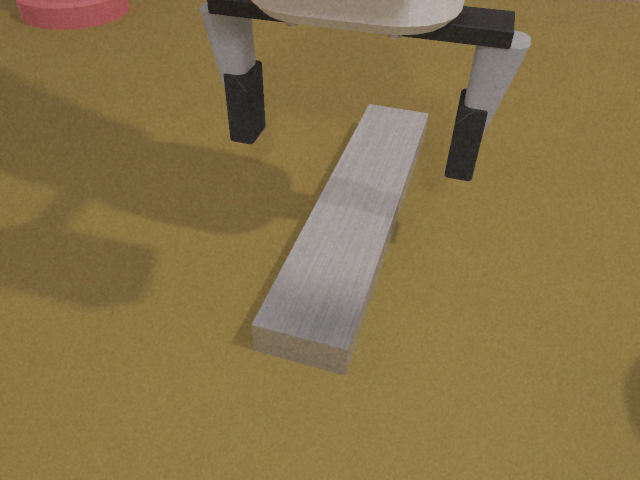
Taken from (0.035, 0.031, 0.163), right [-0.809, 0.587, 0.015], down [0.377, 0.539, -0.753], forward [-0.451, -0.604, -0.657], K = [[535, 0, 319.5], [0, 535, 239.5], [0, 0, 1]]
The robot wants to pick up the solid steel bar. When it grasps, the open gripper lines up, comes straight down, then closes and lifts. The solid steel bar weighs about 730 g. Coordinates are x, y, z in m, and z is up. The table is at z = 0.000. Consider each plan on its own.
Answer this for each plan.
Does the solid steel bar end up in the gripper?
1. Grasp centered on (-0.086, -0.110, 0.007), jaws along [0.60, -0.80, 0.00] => Yes.
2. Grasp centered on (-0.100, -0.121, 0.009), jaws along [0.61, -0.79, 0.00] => Yes.
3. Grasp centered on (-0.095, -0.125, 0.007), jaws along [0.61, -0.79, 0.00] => Yes.
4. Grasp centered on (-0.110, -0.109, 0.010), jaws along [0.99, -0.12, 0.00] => No.
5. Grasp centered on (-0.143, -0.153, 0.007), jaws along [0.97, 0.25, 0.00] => No.
